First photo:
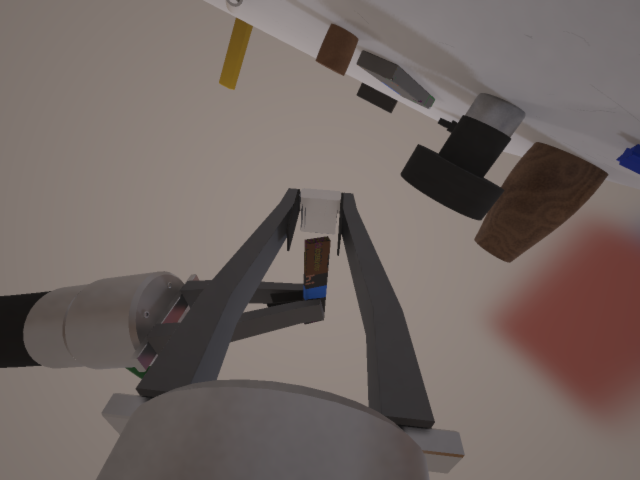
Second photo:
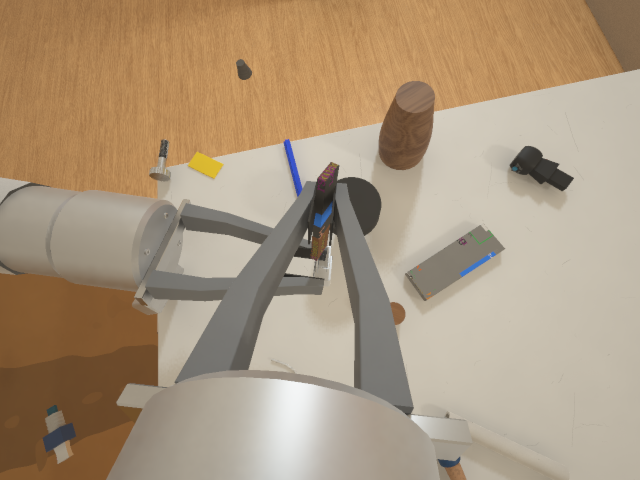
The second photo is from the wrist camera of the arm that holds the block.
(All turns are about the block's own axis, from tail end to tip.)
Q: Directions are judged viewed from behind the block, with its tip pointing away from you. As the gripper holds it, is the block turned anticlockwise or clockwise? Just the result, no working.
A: clockwise
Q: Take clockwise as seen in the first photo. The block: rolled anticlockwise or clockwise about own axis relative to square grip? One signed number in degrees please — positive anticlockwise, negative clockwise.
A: 23
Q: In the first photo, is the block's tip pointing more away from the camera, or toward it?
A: toward
